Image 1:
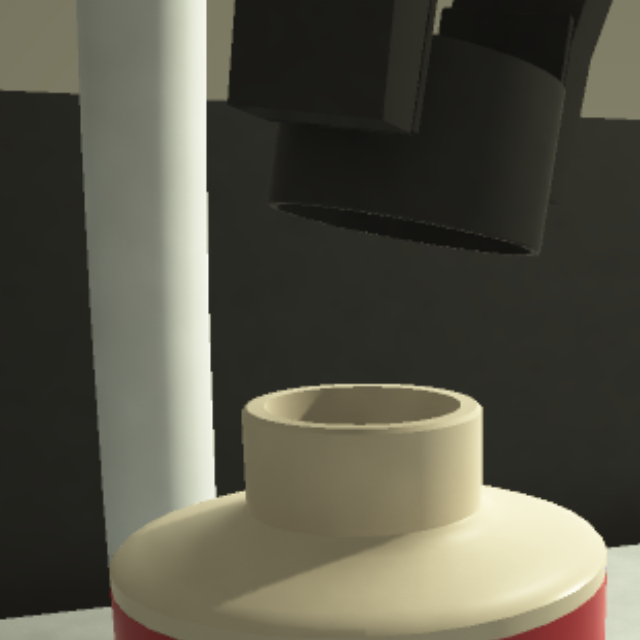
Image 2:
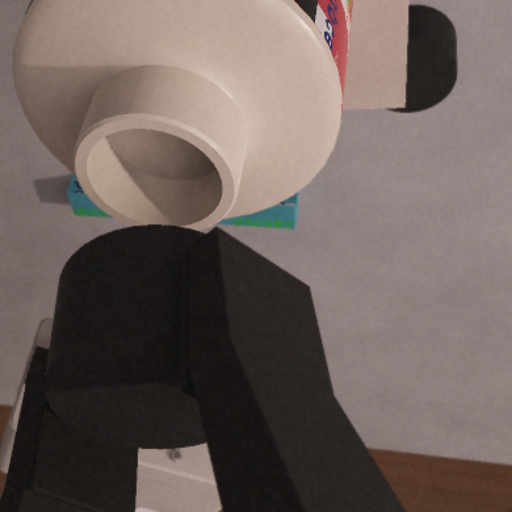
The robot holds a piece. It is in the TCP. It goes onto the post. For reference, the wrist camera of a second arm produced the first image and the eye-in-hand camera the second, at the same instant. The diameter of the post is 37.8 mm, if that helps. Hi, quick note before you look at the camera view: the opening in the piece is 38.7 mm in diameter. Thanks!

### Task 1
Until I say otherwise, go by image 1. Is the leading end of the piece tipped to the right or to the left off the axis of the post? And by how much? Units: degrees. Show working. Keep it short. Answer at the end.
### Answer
Leading end at (406, 230)
20 mm back along its center line: (425, 97)
If it were straight, that would be at (403, 92)
The difference has a component of 21.7 px to the right
At about 6.77 px/mm, that's 21.7 / 6.77 = 3.2 mm
Its tail end leans asin(3.2 / 20) = 9° that way, so its leading end points to the left
So: Left, 9°
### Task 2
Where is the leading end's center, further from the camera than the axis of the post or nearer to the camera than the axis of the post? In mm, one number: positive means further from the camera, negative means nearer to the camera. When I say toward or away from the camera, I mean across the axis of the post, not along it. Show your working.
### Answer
Image 1: leading end at (406, 230), post at (363, 404)
Image 2: leading end at (158, 295), post at (154, 181)
Let g be the gap along the axis, d the offset away from image 1's camera, and s the offset to the right in image 1
s ≈ 7.0 mm
In image 1 it looks 26.3 mm out along the axis: 0.98 g + 0.2 d = 26.3
In image 2 it looks 22.3 mm out along the axis: 0.75 g - 0.66 d - 0.05 s = 22.3
Solving: g = 27.5 mm, d = -3.1 mm
So: -3.1
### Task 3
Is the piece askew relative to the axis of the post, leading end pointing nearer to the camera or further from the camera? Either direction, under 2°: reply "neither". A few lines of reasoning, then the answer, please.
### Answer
If it were straight, the piece would be seen about 87° from end-on
It's seen about 94° from end-on
Its tail end leans 94 - 87 = 7° further from the camera, so its leading end points nearer to the camera
So: Nearer
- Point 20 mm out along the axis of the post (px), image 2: (134, 250)
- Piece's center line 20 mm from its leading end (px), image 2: (156, 374)
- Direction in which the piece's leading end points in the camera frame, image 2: [-0.01, -0.77, 0.64]
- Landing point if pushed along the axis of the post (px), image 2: (182, 197)
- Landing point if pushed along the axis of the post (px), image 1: (408, 407)
